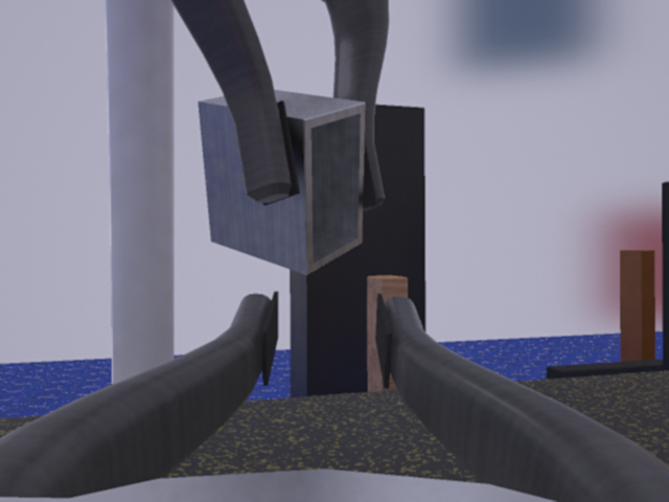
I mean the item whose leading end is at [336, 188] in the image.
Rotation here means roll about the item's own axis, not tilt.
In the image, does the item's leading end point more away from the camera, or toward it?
toward

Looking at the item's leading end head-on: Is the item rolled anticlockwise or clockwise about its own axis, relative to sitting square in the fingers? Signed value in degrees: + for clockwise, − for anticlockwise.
-20

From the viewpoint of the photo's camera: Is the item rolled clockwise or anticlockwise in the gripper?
anticlockwise

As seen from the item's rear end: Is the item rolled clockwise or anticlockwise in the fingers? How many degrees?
20 degrees clockwise

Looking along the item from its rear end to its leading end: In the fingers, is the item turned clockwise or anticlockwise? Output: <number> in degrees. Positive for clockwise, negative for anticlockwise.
20
